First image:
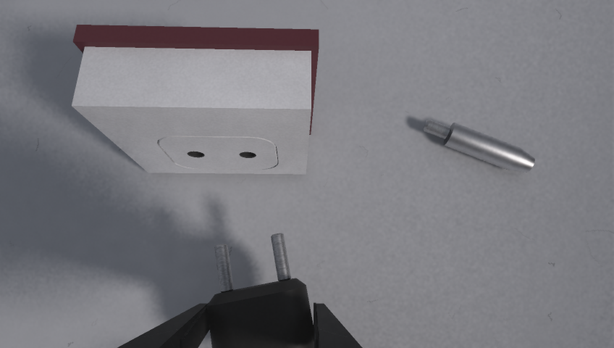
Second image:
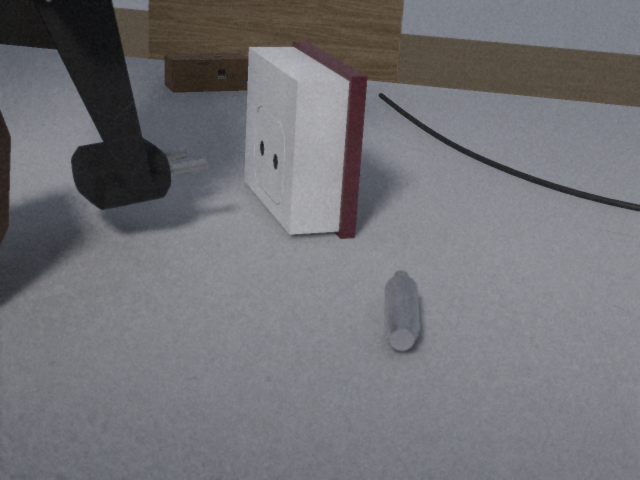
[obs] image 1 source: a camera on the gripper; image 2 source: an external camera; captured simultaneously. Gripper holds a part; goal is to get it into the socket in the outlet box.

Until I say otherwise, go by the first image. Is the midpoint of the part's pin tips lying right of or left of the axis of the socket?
right

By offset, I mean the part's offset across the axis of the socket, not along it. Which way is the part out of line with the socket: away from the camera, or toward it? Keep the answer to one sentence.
It is out of line toward the camera.

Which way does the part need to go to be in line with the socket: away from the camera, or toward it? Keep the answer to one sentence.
It needs to go away from the camera.

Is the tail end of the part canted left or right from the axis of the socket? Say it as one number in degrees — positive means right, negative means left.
12

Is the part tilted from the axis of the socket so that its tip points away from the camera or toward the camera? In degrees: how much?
toward, 3°

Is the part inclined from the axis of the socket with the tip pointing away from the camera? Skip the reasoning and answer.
no

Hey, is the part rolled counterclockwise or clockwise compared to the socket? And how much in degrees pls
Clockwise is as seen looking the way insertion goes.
counterclockwise, 2°

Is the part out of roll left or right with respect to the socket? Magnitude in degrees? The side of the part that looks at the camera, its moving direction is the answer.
left, 2°

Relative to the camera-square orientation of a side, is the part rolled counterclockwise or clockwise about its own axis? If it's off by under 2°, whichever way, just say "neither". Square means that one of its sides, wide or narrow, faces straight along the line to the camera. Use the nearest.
counterclockwise
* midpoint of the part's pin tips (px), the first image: (248, 239)
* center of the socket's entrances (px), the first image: (221, 154)
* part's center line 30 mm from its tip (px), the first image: (263, 333)
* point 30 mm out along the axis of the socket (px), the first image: (215, 236)
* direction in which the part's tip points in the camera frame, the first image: [-0.19, -0.96, 0.22]
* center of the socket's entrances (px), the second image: (268, 154)
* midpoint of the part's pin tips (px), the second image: (196, 157)
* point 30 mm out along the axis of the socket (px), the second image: (193, 157)
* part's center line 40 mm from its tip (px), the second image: (91, 177)
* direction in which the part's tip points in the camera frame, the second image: [0.87, -0.21, 0.45]
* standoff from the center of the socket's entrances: 0.0316 m
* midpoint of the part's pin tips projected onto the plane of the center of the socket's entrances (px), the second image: (277, 154)
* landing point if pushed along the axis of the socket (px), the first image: (253, 151)

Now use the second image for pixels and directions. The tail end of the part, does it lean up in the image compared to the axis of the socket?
no

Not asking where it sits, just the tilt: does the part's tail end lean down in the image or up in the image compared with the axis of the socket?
down
